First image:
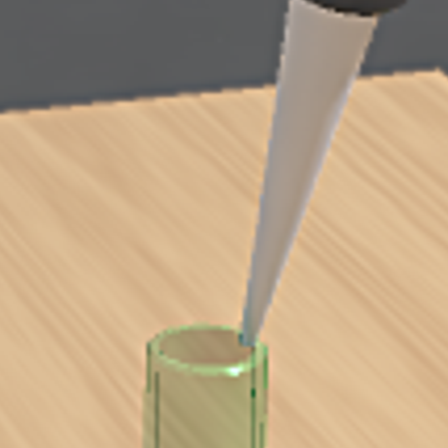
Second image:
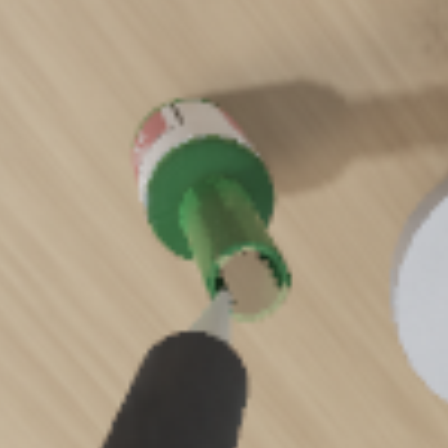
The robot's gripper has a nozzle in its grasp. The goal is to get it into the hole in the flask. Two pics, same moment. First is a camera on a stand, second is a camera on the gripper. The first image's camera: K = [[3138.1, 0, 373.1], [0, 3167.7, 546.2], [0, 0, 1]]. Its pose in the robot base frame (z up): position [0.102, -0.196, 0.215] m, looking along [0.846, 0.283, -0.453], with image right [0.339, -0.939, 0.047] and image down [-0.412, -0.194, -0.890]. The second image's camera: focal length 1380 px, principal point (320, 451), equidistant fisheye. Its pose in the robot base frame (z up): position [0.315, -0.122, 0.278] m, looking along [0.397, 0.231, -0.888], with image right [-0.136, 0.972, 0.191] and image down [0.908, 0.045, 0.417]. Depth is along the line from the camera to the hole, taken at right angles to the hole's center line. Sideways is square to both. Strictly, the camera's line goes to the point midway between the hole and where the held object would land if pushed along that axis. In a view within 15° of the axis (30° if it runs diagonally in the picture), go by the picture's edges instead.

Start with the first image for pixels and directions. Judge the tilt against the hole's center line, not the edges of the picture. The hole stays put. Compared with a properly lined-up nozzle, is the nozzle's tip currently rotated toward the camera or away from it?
The tip is rotated 7° away from the camera.
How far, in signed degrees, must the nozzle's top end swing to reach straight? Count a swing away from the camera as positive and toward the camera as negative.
+7°
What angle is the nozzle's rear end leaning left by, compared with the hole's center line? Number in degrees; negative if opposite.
-11
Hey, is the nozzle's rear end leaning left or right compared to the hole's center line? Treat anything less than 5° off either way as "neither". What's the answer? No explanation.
right
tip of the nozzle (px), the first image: (247, 342)
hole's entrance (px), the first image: (207, 346)
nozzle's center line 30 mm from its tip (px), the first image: (316, 77)
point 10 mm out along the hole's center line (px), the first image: (209, 253)
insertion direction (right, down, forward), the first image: [-0.05, 0.89, 0.45]
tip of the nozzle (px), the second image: (223, 295)
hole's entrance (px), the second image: (249, 283)
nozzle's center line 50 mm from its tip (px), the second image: (183, 412)
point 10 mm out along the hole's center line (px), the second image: (259, 305)
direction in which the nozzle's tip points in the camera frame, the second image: [0.02, -0.37, 0.93]
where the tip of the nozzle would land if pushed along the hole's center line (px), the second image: (223, 294)
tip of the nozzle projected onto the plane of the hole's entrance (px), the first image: (247, 345)
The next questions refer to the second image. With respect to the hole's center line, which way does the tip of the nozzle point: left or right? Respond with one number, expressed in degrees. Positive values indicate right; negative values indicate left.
10
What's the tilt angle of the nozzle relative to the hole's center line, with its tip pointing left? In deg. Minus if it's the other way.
-10
